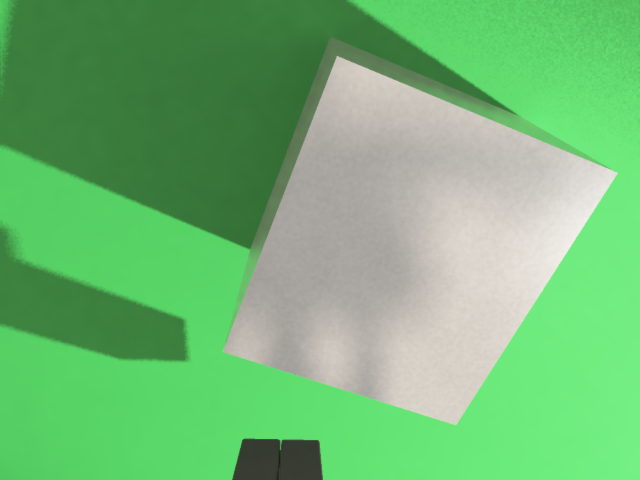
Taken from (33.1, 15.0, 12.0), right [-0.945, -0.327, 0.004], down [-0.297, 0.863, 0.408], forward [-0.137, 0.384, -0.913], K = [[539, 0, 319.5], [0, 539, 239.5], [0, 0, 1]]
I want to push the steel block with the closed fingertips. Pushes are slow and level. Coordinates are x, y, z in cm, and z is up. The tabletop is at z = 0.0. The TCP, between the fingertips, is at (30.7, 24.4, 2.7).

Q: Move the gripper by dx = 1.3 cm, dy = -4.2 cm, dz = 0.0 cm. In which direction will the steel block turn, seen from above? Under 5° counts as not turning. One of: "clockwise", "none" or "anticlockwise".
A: clockwise

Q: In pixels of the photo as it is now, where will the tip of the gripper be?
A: (283, 294)

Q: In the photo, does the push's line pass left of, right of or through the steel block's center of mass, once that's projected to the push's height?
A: Left of it
